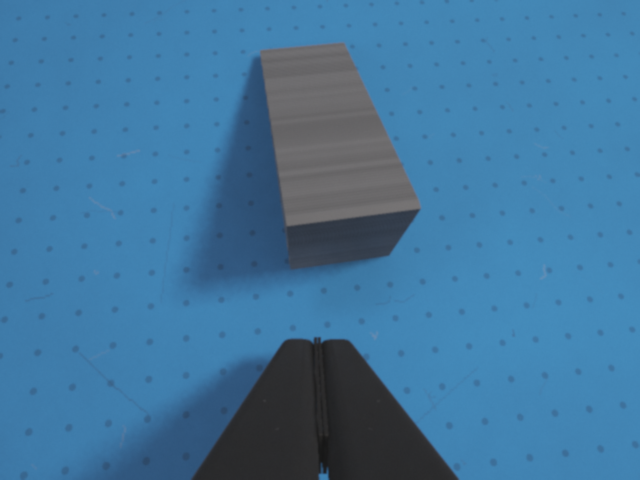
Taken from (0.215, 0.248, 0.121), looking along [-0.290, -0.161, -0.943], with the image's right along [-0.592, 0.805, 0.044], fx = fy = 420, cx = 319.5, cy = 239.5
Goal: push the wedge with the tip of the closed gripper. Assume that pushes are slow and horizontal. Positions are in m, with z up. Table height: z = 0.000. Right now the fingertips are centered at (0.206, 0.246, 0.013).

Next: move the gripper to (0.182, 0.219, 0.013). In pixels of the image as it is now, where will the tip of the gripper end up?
(289, 217)

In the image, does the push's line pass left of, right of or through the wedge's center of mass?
Left of it

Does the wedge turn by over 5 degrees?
Yes
